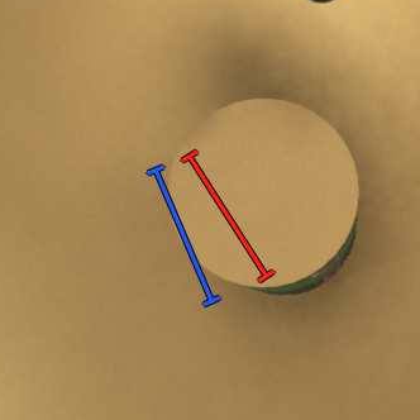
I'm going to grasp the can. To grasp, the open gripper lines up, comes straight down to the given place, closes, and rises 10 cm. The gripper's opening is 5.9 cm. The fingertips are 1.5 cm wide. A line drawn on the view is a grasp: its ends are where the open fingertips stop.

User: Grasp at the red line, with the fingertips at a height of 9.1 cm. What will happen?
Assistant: A finger hits the can on the way in.
